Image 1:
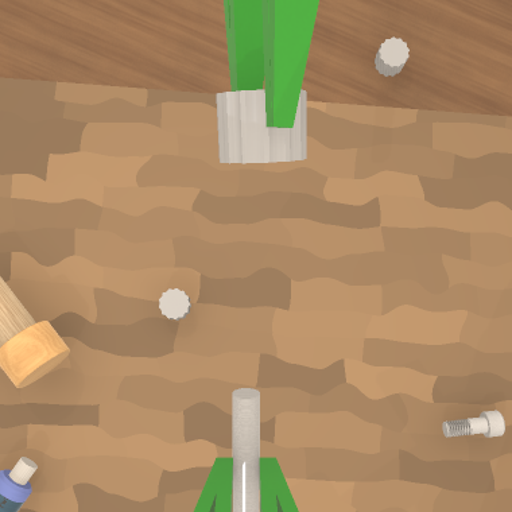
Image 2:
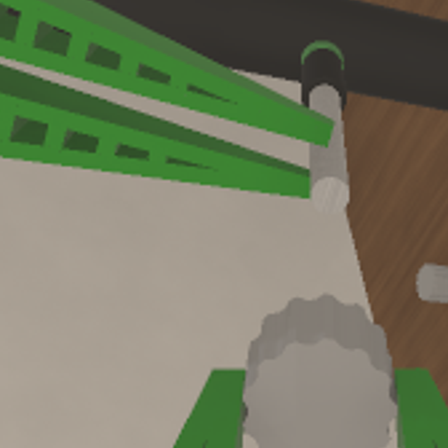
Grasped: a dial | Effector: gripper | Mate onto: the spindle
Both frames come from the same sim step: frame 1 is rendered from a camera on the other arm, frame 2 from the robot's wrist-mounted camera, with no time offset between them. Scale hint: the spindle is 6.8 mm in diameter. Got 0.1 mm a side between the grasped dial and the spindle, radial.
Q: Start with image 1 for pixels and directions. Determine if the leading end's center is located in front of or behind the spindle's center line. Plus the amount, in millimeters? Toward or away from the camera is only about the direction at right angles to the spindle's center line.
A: in front, 1 mm
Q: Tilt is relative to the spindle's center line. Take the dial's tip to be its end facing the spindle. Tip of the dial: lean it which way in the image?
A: Left
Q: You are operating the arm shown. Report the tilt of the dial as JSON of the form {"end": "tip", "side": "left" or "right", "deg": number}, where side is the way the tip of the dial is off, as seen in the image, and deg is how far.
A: {"end": "tip", "side": "right", "deg": 2}
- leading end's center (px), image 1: x=263, y=160
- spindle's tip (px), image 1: x=246, y=393
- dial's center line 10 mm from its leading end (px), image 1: x=261, y=112
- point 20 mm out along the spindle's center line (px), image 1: x=246, y=313
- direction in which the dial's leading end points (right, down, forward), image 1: [0.04, 0.96, 0.29]
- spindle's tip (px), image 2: x=330, y=195
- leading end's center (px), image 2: x=319, y=361
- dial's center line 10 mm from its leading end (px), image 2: x=319, y=396
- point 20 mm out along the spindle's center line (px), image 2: x=332, y=239
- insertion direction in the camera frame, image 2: [-0.04, -0.30, 0.95]
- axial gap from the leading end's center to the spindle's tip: 55 mm
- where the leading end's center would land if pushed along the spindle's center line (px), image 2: x=315, y=212
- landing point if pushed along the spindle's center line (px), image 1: x=261, y=395
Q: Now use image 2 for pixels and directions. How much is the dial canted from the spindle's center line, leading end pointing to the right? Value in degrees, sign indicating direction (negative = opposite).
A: 1
